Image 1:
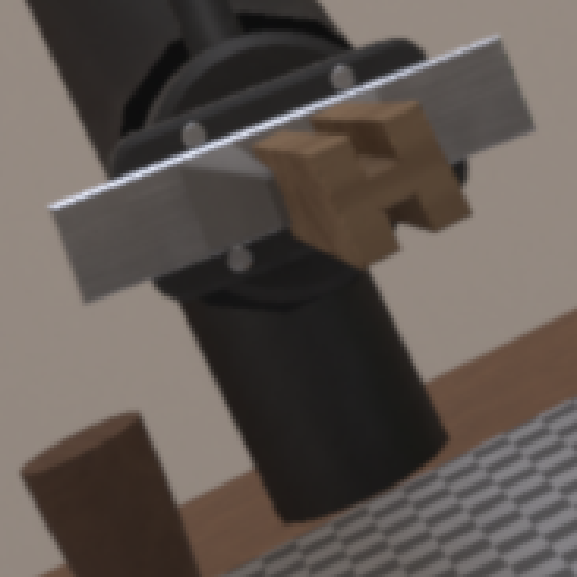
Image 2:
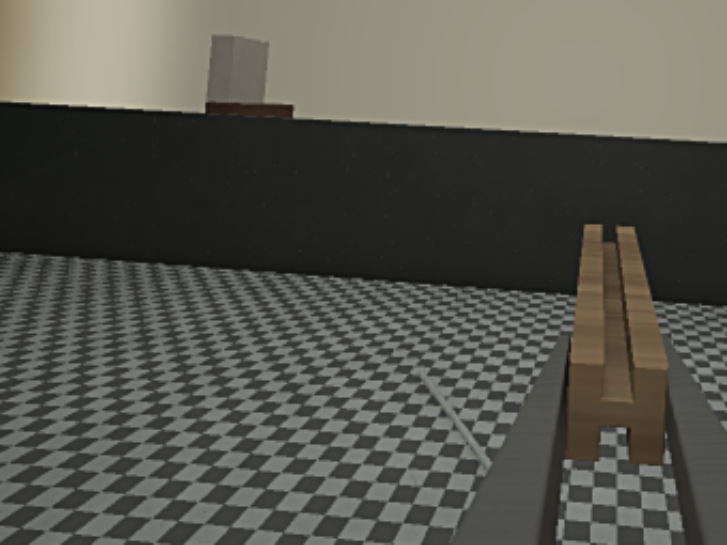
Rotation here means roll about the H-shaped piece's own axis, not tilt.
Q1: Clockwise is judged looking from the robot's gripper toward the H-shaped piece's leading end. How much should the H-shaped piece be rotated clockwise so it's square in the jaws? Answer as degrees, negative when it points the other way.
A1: -5

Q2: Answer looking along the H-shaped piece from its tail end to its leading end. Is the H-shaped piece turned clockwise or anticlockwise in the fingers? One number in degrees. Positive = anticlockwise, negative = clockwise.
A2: -5
